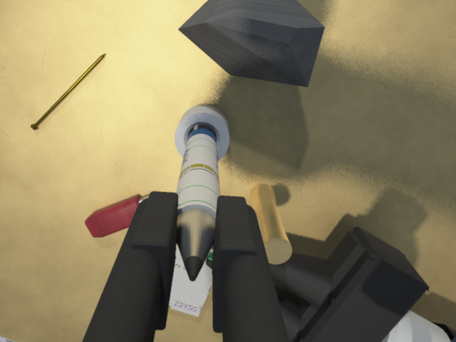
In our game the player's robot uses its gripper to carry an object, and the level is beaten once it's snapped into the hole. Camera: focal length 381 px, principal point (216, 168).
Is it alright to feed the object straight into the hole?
Yes. It's lined up and straight, so push it straight in.
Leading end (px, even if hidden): (201, 142)
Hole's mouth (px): (202, 139)
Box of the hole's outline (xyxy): [186, 125, 217, 154]
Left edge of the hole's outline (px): (187, 137)
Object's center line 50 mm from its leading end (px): (199, 173)
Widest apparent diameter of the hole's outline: 30 px
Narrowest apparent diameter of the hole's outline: 29 px
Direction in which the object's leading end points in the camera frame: [-0.02, -0.34, 0.94]
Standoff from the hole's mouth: 7 mm
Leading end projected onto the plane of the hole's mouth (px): (202, 139)
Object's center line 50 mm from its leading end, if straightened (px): (196, 173)
